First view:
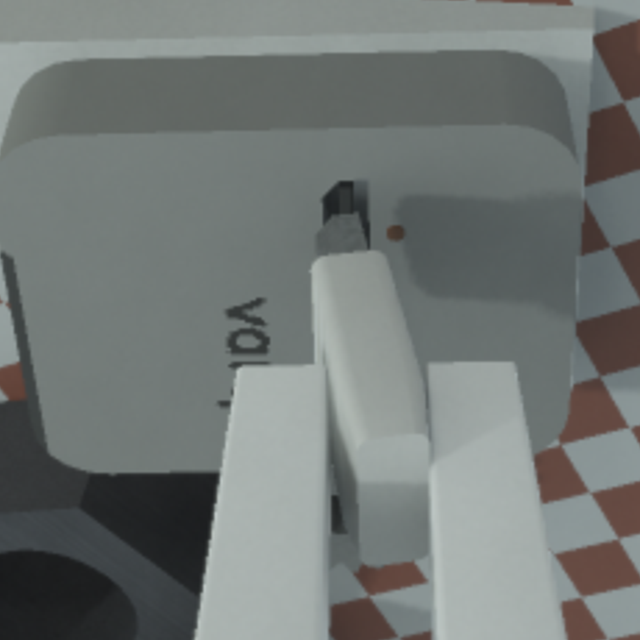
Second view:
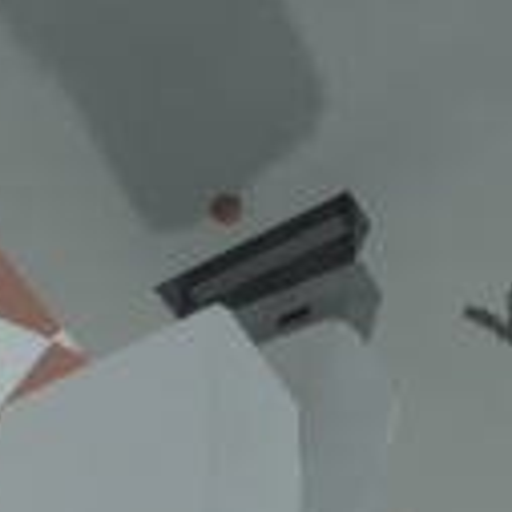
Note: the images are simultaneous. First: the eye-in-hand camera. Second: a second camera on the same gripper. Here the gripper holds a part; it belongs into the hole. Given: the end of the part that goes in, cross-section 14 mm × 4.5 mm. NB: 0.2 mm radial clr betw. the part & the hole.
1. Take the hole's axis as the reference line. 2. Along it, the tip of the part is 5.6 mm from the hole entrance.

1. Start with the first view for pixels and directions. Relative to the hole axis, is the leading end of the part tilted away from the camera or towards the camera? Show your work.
Leading end at (338, 271)
30 mm back along its center line: (384, 460)
If it were straight, that would be at (335, 499)
The difference has a component of 33.2 px towards the camera
At about 7.76 px/mm, that's 33.2 / 7.76 = 4.3 mm
Its rear end leans asin(4.3 / 30) = 8° that way, so its leading end points away from the camera
Answer: away
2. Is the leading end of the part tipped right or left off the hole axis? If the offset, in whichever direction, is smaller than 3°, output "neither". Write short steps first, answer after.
Leading end at (338, 271)
30 mm back along its center line: (384, 460)
If it were straight, that would be at (335, 499)
The difference has a component of 48.3 px right
At about 11.26 px/mm, that's 48.3 / 11.26 = 4.3 mm
Its rear end leans asin(4.3 / 30) = 8° that way, so its leading end points left
Answer: left
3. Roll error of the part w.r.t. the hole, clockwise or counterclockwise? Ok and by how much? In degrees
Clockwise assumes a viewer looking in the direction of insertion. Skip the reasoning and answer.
clockwise, 1°
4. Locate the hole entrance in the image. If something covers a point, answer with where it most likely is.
(346, 233)
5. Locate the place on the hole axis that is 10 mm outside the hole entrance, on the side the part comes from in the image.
(346, 297)
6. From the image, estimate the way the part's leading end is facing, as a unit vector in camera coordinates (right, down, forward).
[-0.16, -0.39, 0.90]
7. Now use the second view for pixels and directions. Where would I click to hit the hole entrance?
(268, 267)
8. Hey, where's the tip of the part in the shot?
(281, 325)
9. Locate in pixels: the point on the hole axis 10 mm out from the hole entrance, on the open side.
(270, 360)
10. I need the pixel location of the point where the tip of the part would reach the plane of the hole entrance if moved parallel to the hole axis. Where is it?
(280, 274)
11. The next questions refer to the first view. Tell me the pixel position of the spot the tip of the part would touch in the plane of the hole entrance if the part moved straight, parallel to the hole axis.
(338, 235)
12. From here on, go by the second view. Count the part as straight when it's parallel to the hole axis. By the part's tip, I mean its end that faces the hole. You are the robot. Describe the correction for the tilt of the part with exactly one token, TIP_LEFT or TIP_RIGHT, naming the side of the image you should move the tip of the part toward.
TIP_LEFT
